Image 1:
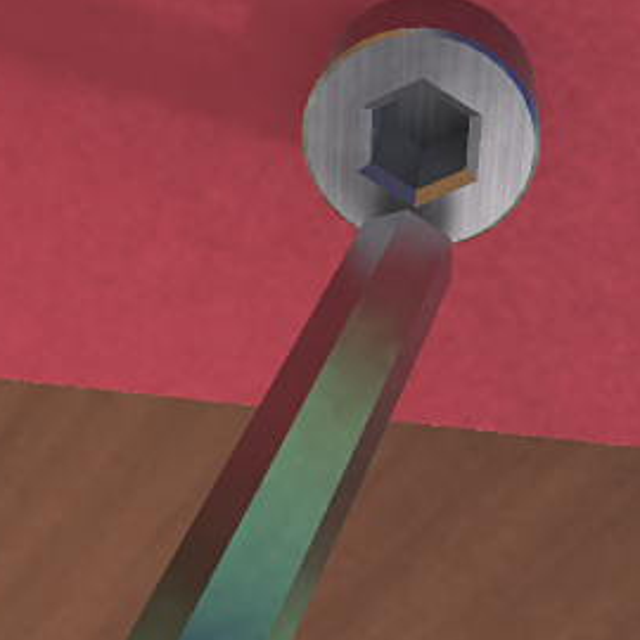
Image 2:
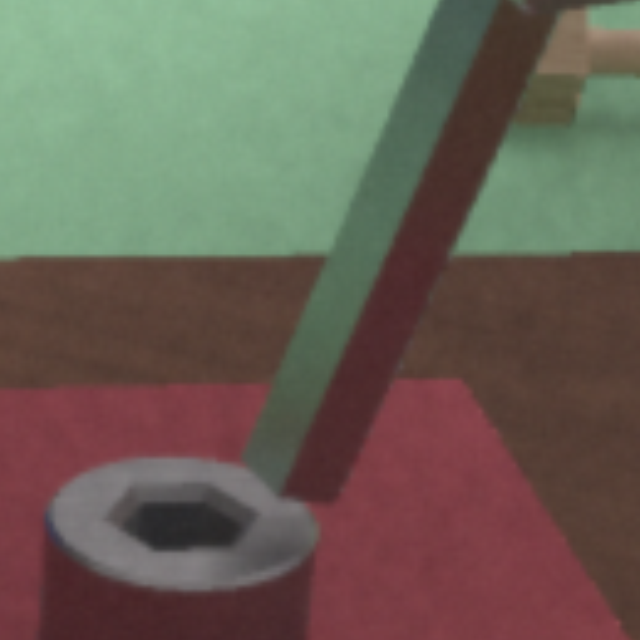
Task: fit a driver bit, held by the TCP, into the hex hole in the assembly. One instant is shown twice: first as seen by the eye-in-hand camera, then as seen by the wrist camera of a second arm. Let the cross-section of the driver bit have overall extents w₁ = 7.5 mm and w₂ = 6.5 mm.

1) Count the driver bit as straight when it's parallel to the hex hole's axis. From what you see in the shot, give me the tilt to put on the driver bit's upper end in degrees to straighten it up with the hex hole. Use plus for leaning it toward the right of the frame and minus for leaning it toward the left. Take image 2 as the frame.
-15°
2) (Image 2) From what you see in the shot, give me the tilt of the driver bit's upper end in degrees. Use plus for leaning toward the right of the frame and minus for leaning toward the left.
15°
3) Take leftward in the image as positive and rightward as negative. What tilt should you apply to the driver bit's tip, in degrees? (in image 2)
-15°
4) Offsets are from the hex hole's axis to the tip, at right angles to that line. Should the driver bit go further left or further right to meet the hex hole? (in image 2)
left
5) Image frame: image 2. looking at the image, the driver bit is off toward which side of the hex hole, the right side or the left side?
the right side
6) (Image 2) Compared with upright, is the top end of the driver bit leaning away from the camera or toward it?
toward
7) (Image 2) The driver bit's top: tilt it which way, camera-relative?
Away from the camera.
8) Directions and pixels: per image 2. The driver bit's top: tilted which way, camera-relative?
Toward the camera.
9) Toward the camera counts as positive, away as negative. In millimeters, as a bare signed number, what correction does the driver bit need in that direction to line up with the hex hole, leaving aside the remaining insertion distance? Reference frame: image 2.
1.5
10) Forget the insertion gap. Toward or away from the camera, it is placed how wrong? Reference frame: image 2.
Too far away from the camera
